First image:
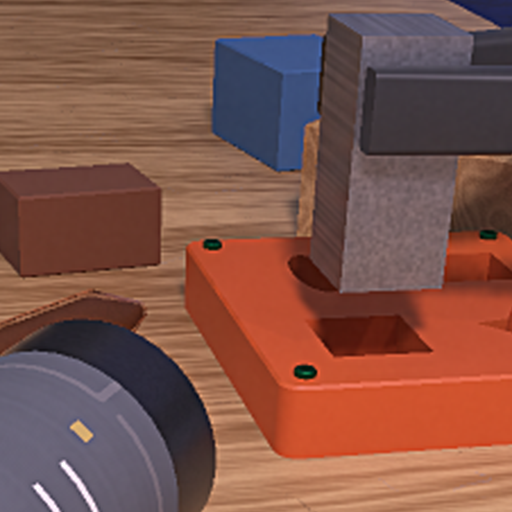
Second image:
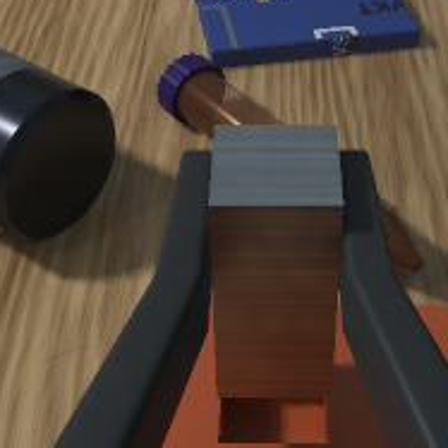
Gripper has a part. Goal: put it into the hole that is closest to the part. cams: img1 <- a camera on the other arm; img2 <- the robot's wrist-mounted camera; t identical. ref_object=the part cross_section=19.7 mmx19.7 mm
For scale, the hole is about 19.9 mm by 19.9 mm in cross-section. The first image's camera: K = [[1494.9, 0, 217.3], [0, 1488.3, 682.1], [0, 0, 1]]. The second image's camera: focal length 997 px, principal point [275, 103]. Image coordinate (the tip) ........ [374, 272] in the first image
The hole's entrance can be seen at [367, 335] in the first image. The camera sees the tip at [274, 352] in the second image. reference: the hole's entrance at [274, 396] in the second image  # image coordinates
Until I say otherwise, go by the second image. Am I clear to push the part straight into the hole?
Yes. It's lined up and straight, so guide it straight in.
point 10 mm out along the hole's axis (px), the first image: [372, 285]
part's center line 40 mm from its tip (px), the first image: [397, 47]
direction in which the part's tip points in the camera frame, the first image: [-0.04, 0.83, 0.56]
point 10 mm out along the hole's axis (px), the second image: [274, 361]
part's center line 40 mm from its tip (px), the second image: [275, 182]
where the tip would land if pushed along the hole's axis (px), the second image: [274, 396]
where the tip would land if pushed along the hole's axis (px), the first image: [367, 335]
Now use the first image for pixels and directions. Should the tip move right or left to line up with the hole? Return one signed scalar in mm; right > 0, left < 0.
0.0
